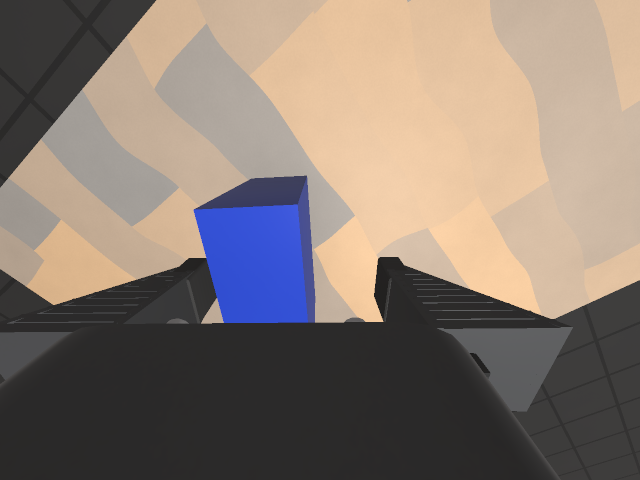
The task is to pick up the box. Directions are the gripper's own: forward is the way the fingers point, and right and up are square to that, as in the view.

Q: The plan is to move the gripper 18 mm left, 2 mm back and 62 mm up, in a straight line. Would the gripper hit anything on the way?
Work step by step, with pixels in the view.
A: Path of the gripper's tip: [294, 278] to [229, 112]
Height above the table: 58 mm to 60 mm
Nothing is in the way.
Answer: No
